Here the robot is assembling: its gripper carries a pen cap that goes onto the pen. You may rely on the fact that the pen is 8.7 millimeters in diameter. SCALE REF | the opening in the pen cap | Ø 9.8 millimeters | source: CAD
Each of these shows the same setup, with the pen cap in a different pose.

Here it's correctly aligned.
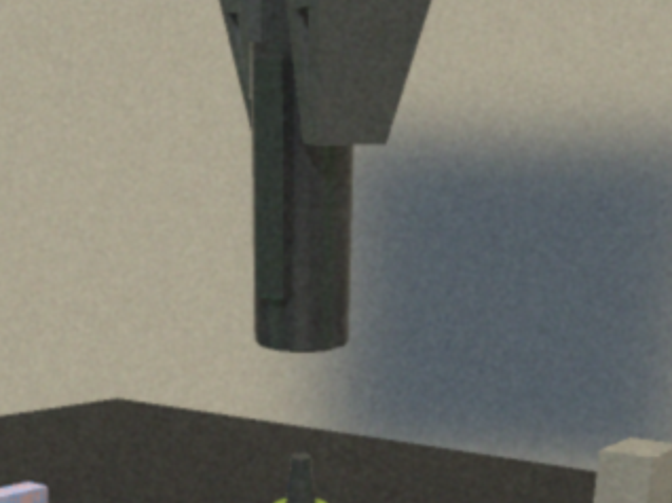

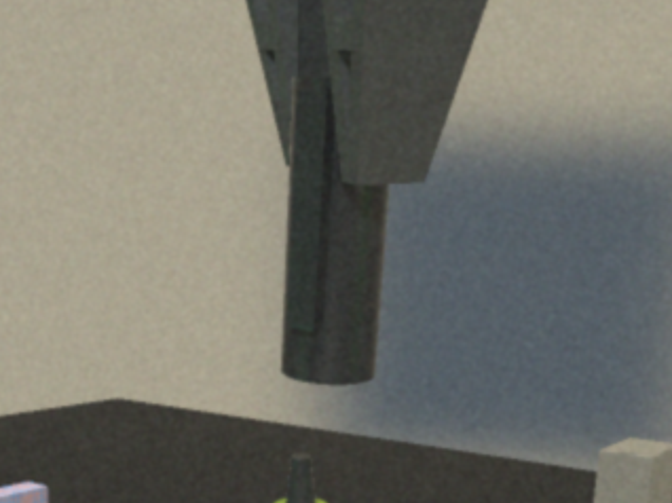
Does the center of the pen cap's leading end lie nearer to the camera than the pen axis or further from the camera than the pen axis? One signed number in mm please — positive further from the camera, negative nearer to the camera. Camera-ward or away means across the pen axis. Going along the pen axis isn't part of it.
-1.8
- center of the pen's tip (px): [301, 456]

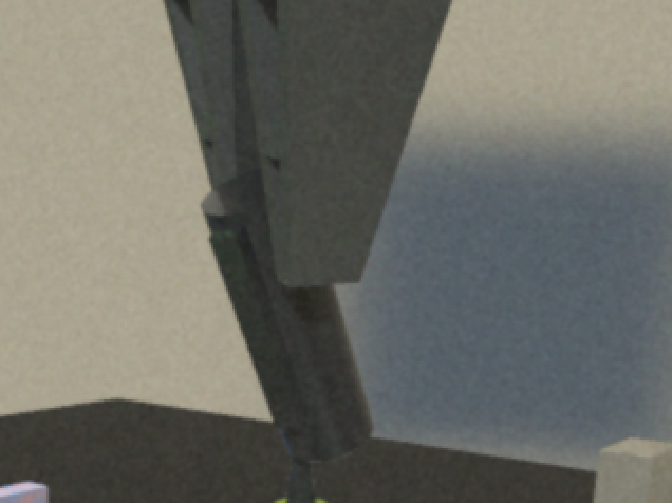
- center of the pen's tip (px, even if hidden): [301, 456]
